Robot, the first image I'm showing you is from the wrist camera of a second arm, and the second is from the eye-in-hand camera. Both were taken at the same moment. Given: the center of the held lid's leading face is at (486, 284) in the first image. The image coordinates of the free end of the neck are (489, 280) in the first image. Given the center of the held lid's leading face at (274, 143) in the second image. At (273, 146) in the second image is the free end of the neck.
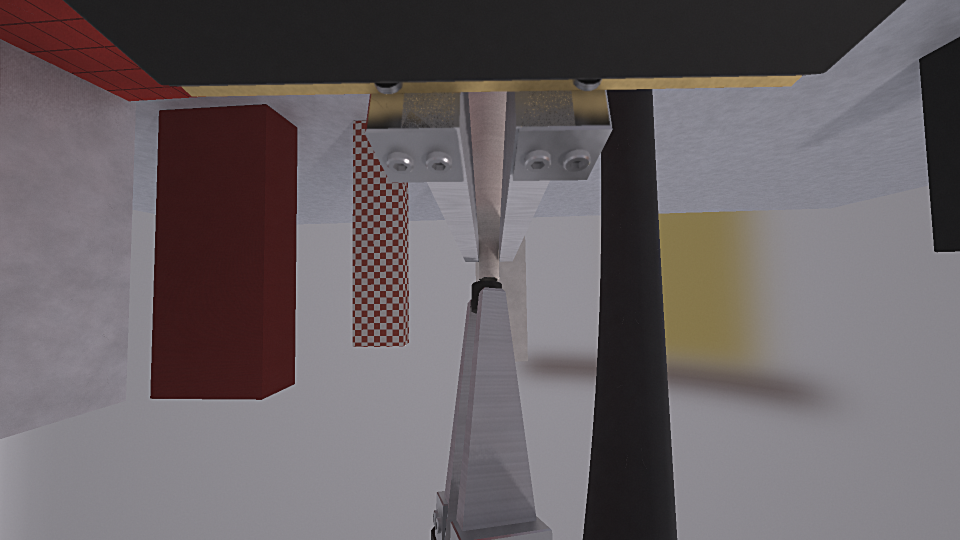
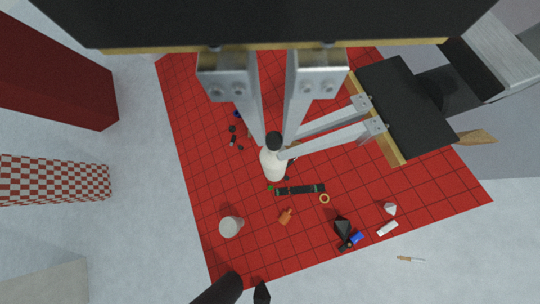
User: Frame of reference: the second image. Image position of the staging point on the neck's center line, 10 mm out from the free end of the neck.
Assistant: (273, 142)
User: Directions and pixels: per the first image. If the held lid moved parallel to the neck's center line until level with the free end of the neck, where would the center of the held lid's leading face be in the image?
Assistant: (486, 279)
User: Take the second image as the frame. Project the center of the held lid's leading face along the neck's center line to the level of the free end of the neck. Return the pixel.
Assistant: (274, 144)
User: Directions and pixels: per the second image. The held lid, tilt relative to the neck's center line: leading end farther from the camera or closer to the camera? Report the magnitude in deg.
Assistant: 0.0 degrees
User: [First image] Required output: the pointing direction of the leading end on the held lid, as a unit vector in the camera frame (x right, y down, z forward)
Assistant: [0.00, -0.95, 0.32]
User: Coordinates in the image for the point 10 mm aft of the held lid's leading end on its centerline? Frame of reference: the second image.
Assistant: (274, 139)
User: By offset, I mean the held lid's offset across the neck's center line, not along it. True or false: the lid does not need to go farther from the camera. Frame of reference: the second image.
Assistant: True
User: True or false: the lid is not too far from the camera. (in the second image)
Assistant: False
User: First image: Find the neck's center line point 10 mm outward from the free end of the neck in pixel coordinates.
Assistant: (489, 299)
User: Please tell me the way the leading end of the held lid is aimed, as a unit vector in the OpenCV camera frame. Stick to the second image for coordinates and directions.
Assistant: [0.02, 0.29, 0.96]
